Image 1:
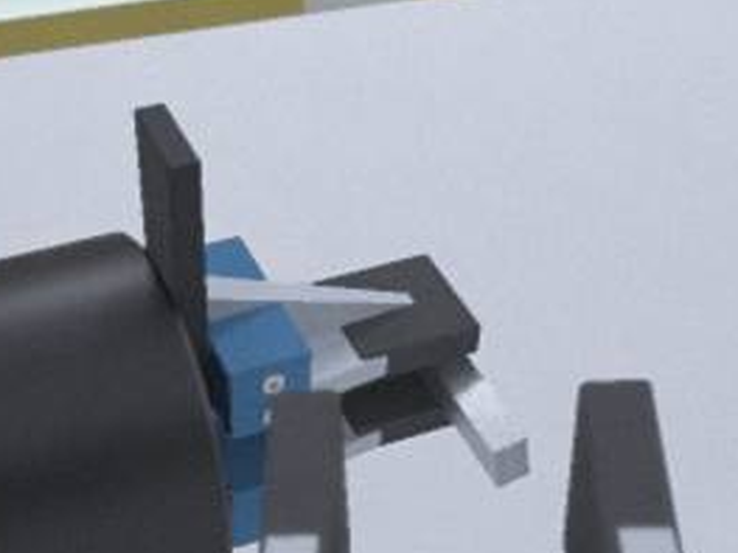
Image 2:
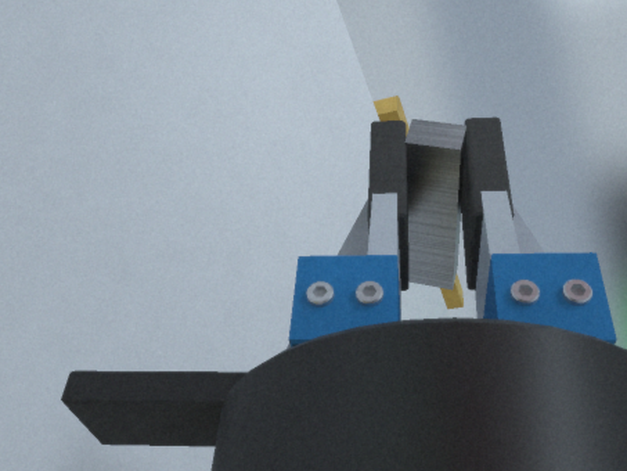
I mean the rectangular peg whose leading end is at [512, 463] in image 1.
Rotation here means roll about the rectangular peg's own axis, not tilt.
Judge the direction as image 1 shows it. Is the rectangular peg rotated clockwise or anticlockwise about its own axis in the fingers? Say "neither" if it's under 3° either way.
Anticlockwise
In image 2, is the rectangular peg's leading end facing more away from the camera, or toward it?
Away
